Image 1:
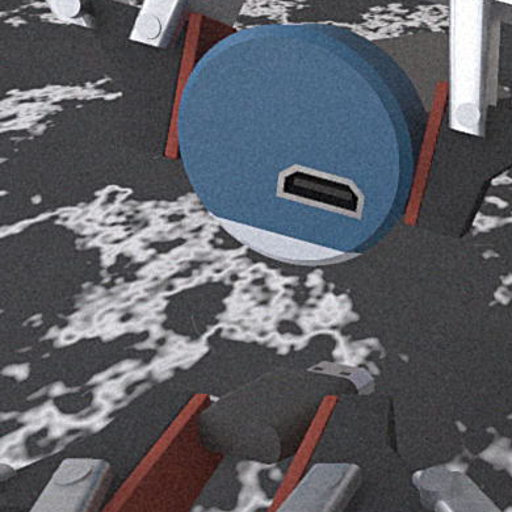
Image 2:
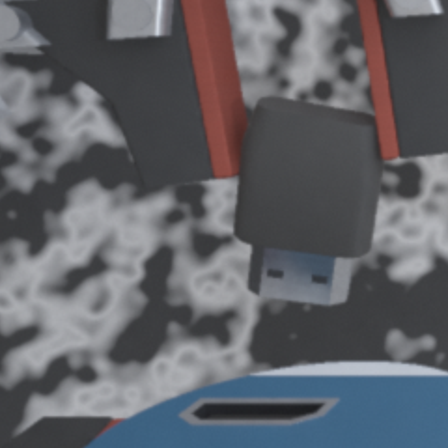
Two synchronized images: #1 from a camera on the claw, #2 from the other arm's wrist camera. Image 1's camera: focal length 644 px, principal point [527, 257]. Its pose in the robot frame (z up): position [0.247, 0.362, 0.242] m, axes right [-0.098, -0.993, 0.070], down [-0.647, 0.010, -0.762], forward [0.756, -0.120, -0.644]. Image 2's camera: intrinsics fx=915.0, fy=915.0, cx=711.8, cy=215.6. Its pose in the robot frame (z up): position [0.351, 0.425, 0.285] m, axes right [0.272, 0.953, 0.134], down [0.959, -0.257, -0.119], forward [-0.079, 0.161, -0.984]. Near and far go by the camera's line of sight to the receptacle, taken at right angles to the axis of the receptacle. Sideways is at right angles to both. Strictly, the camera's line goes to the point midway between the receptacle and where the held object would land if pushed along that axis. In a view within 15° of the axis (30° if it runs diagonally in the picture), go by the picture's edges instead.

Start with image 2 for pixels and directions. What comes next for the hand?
Tilt the gripped HDMI plug's tail end 10° left and 12° away from the camera, pivoting on its leading end. Roll it 14° clockwise, as seen from its tail end. Move the gripped HDMI plug 6.3 mm left and 37.4 mm toward the camera. Then push it straight in.
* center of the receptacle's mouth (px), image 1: [321, 190]
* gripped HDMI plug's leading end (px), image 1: [344, 374]
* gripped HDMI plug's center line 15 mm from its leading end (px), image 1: [296, 402]
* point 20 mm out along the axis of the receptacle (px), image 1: [270, 222]
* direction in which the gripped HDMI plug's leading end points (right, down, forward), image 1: [0.31, -0.17, 0.93]
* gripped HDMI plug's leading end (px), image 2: [297, 295]
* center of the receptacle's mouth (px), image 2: [255, 411]
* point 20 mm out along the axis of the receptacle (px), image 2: [236, 242]
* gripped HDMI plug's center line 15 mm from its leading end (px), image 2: [308, 205]
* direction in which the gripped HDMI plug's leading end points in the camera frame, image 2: [-0.25, 0.92, 0.31]
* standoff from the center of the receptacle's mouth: 2.8 mm
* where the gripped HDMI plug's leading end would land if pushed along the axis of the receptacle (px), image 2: [299, 313]
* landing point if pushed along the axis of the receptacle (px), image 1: [349, 367]

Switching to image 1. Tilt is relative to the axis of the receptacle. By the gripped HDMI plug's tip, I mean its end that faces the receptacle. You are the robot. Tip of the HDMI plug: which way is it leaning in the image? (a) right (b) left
a

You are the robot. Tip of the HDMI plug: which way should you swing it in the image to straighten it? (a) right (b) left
b
